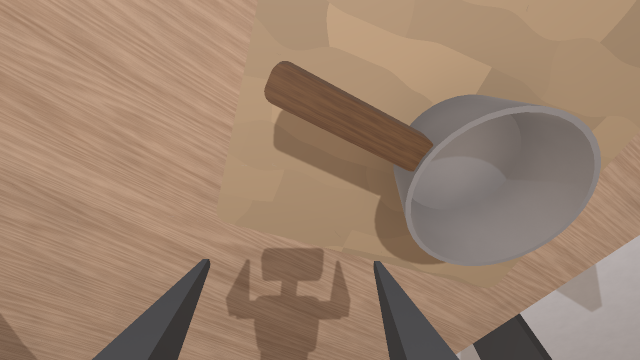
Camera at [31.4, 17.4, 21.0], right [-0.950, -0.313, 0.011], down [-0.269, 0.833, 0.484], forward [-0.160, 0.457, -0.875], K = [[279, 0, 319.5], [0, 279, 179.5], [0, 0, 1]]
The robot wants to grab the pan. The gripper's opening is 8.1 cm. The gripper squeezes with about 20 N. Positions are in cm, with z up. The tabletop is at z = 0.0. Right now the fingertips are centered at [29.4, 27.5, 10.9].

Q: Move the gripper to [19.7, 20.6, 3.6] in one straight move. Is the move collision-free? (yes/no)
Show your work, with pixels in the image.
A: Path of the gripper's tip: [292, 262] to [469, 141]
Height above the table: 10.9 cm to 3.6 cm
After 11.3 cm, a finger hits the pan at [382, 158].
Answer: no

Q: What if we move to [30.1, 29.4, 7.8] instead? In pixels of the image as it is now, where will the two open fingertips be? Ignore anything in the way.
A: [211, 243] and [343, 244]

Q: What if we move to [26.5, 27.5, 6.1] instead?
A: [279, 217] and [401, 219]

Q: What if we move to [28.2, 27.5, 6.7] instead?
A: [252, 217] and [380, 219]

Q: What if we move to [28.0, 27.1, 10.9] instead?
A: [240, 262] and [403, 264]

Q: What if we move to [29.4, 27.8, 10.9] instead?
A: [209, 265] and [371, 266]

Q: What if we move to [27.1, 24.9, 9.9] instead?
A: [271, 220] and [433, 223]

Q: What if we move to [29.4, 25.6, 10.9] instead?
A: [215, 232] and [390, 234]

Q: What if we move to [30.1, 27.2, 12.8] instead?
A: [178, 287] and [370, 288]
